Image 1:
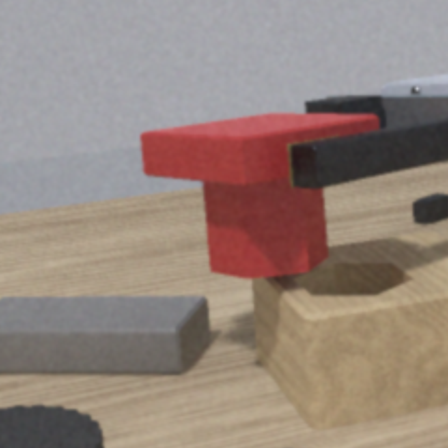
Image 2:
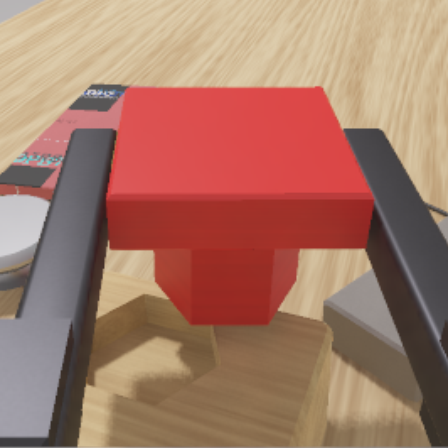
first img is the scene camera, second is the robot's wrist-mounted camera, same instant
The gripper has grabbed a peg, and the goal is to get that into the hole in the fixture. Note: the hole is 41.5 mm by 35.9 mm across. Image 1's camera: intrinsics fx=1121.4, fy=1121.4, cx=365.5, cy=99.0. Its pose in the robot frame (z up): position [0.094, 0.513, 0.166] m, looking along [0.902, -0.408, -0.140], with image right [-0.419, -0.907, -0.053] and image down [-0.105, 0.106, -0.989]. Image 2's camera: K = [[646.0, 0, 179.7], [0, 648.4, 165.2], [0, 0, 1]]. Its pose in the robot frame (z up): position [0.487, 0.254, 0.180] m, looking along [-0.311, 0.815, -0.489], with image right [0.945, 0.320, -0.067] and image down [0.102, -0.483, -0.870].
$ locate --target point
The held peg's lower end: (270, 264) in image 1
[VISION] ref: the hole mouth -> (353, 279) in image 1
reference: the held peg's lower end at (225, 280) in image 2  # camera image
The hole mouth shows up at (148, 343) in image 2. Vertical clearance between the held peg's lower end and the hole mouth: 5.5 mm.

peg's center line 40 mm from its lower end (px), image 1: (260, 147)
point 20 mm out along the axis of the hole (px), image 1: (350, 221)
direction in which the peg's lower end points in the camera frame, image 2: [0.01, 0.86, 0.51]
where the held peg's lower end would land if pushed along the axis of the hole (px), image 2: (226, 295)
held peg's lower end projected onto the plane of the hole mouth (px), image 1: (271, 280)
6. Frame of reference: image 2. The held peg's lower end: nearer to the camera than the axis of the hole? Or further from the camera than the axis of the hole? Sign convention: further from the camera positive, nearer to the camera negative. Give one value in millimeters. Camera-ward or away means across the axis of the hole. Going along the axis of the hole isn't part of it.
16.8
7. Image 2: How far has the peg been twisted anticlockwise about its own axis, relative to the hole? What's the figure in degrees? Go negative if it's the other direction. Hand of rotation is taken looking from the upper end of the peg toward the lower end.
23.7
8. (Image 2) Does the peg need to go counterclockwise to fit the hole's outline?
No
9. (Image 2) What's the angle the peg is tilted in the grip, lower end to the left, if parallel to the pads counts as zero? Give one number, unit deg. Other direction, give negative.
-0.3
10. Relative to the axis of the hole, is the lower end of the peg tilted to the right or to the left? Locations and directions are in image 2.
left
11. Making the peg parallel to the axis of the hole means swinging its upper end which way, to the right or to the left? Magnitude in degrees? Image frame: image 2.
left, 3.4°
